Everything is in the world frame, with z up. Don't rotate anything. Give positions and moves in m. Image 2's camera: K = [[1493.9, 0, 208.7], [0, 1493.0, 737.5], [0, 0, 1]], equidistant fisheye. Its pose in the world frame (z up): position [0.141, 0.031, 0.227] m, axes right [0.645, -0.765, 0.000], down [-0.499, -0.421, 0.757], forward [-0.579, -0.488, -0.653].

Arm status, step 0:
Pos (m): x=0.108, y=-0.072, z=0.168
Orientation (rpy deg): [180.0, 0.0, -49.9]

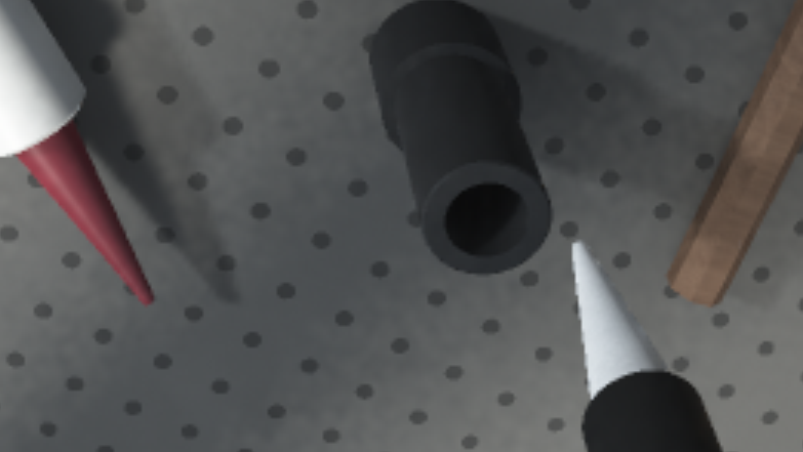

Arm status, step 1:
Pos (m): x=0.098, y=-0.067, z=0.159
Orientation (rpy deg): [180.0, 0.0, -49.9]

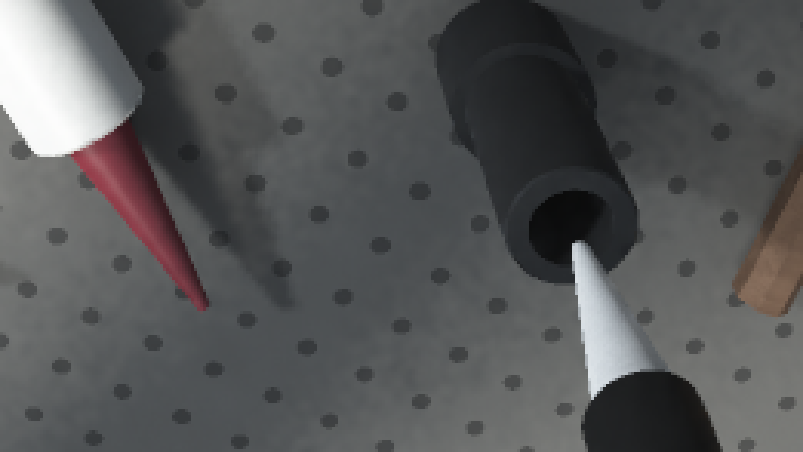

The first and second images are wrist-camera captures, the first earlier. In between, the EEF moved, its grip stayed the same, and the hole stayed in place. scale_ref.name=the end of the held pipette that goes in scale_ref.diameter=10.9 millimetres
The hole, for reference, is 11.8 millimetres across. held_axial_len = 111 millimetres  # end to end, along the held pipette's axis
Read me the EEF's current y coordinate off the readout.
-0.067 m
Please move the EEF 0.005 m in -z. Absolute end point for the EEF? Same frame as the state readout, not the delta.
x=0.098, y=-0.067, z=0.154
